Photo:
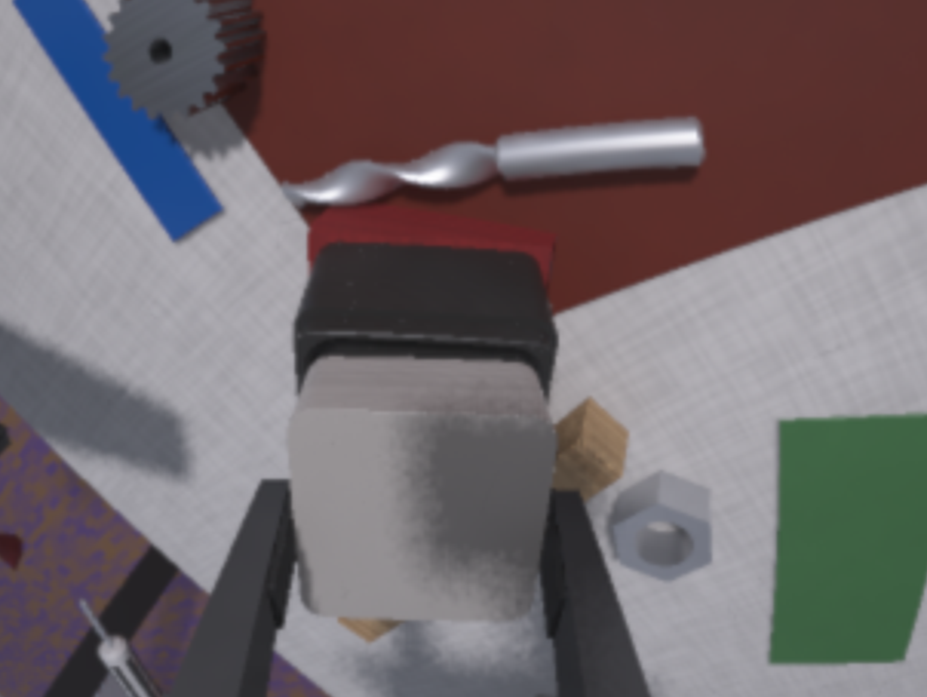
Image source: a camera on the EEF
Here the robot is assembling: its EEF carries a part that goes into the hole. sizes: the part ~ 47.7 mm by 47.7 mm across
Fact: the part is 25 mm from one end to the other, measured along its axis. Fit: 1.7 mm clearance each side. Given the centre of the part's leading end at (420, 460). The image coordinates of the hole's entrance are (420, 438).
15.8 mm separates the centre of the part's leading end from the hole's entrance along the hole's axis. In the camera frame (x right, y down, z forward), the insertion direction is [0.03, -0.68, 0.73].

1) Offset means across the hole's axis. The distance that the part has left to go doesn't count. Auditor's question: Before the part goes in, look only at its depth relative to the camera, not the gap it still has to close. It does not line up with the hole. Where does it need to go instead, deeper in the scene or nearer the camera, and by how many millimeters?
Deeper in the scene, 6.8 mm
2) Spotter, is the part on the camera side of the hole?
Yes
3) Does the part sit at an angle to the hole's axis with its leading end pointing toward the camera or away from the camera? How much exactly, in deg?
away, 11°
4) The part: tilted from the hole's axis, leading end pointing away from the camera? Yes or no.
yes
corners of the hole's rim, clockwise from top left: (308, 343), (541, 355), (511, 518), (319, 508)
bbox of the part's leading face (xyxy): [305, 356, 540, 551]
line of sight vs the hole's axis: 39°
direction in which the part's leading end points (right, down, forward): [0.01, -0.53, 0.85]
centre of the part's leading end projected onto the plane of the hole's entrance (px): (421, 416)
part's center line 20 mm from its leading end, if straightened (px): (417, 527)
